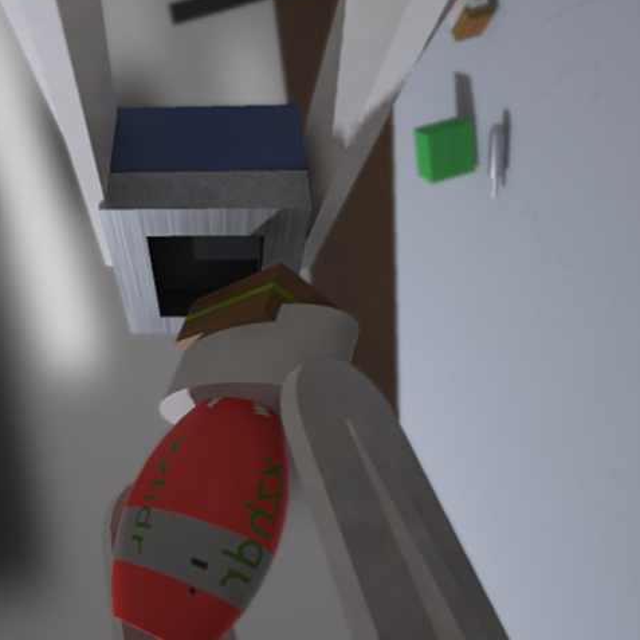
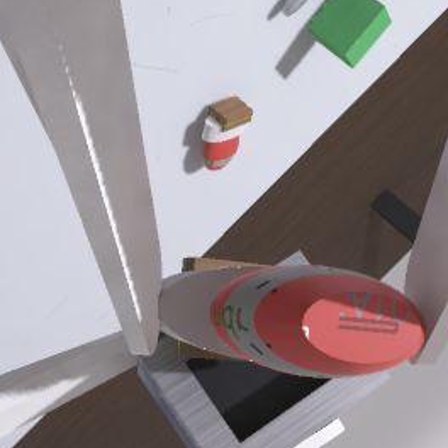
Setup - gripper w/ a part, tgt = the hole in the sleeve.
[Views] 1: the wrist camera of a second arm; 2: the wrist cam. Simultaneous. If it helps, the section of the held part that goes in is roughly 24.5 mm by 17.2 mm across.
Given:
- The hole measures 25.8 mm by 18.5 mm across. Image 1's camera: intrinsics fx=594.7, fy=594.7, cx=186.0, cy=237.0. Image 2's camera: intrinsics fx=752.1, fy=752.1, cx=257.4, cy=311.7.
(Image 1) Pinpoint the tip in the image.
[273, 309]
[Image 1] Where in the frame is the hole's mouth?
[206, 280]
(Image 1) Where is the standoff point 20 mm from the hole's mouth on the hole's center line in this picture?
[205, 390]
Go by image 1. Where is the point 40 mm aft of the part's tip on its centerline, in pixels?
[181, 559]
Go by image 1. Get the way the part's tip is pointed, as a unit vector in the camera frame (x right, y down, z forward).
[0.38, -0.75, 0.54]
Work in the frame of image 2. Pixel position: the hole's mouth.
[267, 365]
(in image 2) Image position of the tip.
[239, 310]
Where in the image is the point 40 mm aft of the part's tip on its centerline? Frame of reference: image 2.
[333, 323]
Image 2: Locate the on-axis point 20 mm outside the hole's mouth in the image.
[286, 343]
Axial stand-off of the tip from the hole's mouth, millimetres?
6 mm
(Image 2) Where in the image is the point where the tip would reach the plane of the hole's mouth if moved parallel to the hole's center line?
[236, 318]
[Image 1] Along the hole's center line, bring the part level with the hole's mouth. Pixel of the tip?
[271, 281]
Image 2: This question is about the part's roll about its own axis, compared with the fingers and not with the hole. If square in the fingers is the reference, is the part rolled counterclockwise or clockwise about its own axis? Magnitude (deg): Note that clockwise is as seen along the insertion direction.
Clockwise, 4°
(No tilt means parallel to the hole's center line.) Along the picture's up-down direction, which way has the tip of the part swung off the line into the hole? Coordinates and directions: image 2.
Upward
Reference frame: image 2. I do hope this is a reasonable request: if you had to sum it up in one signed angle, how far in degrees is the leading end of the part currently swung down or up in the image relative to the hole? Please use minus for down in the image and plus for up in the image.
+16°
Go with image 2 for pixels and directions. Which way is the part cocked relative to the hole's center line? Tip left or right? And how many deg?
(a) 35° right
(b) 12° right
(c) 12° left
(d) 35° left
c
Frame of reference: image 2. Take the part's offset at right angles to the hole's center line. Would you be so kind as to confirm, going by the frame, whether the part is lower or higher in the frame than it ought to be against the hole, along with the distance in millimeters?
Higher, 9 mm
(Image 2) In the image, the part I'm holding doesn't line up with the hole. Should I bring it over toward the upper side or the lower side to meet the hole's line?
lower
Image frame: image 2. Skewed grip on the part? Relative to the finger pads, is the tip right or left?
Left
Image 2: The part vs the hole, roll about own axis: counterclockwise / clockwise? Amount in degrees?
Clockwise, 37°
